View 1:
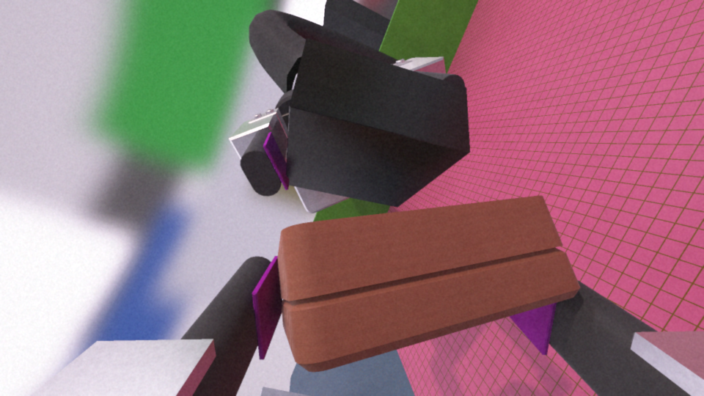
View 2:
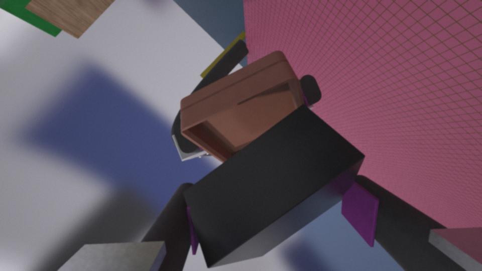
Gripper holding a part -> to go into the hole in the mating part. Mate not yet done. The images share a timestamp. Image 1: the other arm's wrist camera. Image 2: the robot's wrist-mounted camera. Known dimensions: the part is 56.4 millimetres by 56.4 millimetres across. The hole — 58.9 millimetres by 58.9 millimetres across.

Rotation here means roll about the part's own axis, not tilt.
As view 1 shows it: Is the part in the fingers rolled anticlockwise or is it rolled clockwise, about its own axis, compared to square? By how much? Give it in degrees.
23° clockwise
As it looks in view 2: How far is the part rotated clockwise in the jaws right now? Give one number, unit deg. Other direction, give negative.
-23
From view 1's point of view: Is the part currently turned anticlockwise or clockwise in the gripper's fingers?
Clockwise
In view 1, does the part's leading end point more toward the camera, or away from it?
Toward
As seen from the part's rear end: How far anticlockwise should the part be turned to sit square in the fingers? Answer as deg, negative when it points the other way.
-23
